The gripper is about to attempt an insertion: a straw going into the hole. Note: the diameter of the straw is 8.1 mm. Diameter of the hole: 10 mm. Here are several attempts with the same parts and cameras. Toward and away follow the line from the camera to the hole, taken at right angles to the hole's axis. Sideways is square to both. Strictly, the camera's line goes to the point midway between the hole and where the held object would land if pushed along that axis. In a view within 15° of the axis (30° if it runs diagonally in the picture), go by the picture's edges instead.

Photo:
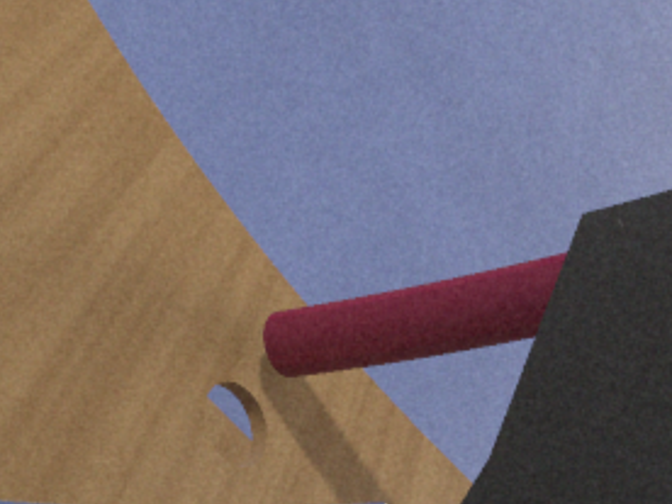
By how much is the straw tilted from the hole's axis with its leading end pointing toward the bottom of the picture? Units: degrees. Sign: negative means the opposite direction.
-4
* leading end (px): (284, 344)

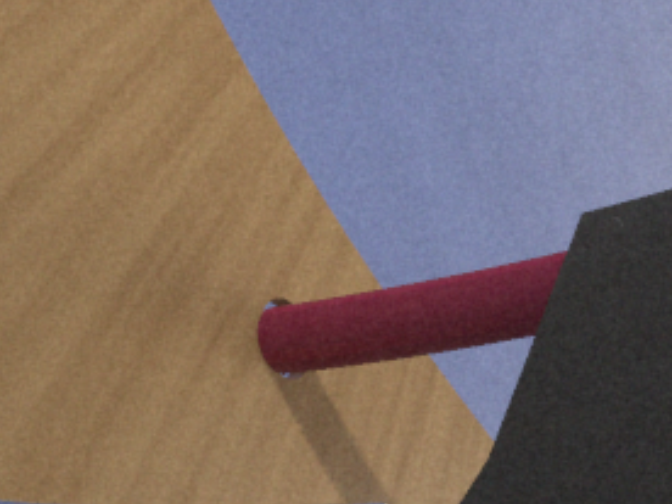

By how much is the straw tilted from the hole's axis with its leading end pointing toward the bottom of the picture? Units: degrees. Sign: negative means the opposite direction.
-1
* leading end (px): (278, 340)

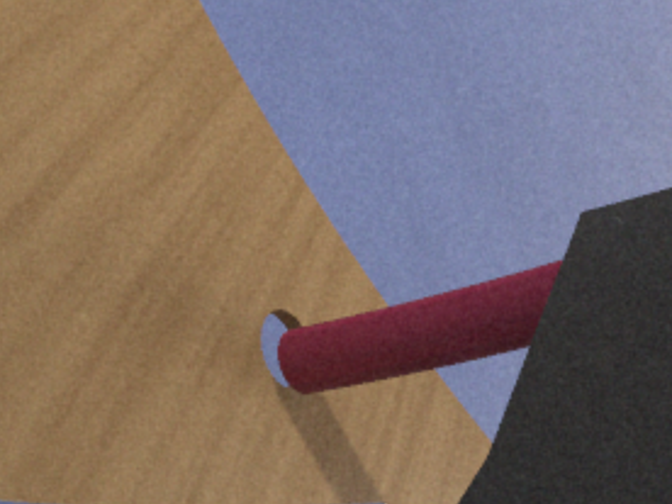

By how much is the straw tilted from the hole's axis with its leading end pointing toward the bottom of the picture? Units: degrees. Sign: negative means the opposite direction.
+2
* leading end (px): (299, 361)

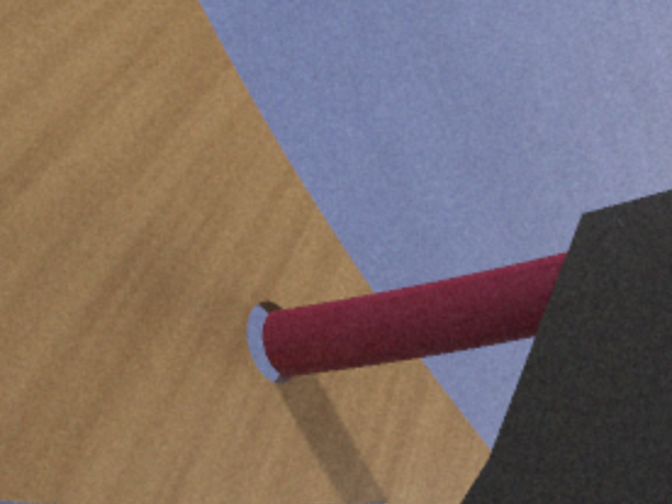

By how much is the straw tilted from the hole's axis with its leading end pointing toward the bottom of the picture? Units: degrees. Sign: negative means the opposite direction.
0
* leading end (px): (283, 343)

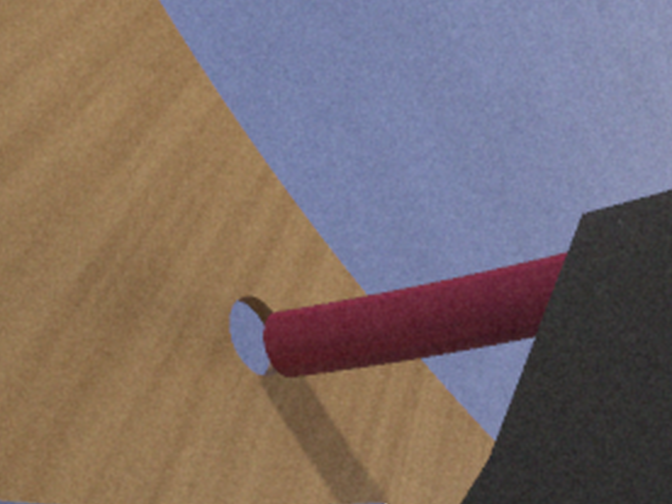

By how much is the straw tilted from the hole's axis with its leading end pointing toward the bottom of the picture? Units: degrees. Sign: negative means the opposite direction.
-5
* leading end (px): (284, 344)

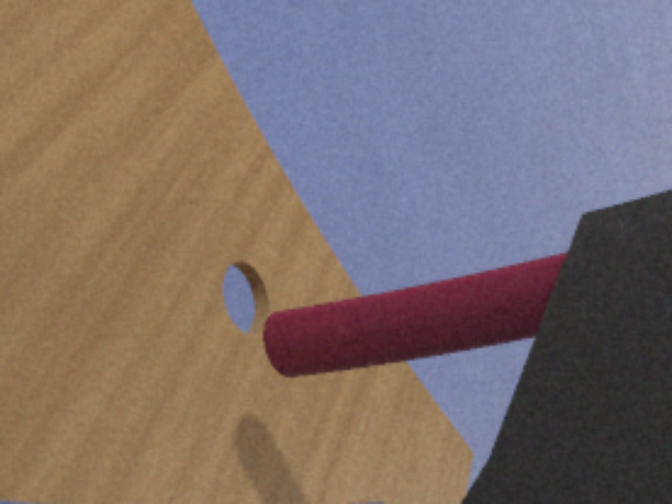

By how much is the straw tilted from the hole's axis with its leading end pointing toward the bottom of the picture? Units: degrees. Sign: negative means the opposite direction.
+1
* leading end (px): (284, 344)
